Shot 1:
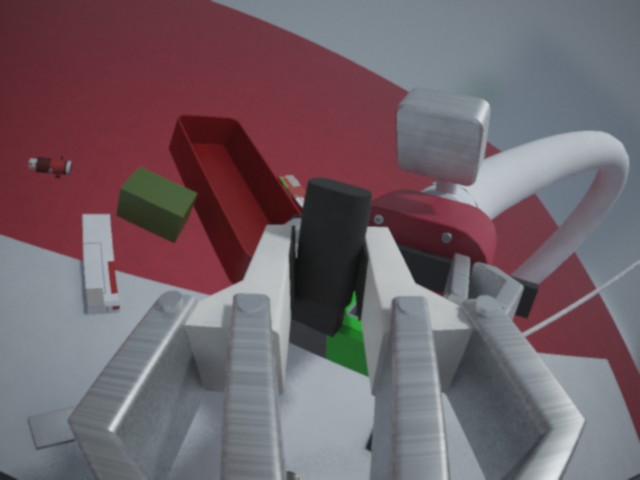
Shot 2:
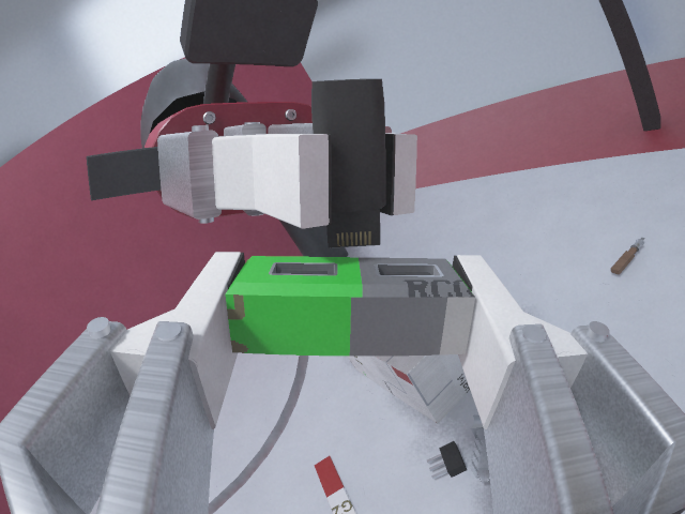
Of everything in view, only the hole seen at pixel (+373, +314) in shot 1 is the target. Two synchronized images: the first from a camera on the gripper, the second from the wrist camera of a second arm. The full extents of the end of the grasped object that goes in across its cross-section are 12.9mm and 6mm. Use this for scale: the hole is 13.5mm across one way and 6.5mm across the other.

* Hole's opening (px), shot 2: [303, 268]
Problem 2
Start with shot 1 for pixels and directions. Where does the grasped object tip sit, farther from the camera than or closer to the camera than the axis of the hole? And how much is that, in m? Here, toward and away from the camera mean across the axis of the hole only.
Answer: 0.0079 m closer
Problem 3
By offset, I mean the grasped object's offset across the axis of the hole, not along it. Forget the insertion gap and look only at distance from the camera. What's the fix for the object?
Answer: Move it away from the camera.
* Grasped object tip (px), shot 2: [353, 242]
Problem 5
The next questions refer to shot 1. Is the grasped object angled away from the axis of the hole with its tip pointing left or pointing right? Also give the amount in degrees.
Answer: 7° left
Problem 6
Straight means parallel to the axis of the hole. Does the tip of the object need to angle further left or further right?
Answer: Further right
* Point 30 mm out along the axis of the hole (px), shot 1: [383, 226]
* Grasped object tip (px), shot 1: [316, 323]
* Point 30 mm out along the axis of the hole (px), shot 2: [303, 130]
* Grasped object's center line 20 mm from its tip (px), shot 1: [327, 261]
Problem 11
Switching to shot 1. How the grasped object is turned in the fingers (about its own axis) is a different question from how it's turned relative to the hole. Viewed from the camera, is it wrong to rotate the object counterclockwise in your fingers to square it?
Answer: No
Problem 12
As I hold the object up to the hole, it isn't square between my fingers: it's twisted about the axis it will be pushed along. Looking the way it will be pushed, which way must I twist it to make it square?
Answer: Counterclockwise
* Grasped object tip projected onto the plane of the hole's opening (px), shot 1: [316, 329]
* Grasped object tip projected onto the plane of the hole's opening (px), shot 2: [353, 250]
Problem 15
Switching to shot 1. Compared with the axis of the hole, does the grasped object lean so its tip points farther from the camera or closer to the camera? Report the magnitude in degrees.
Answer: 6° closer
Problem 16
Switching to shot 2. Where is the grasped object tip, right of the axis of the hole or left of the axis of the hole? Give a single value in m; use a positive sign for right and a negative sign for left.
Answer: 0.0117
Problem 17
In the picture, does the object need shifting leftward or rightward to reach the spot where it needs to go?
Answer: It needs shifting leftward.
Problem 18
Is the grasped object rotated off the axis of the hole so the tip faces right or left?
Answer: Right
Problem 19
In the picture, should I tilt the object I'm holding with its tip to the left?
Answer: Yes
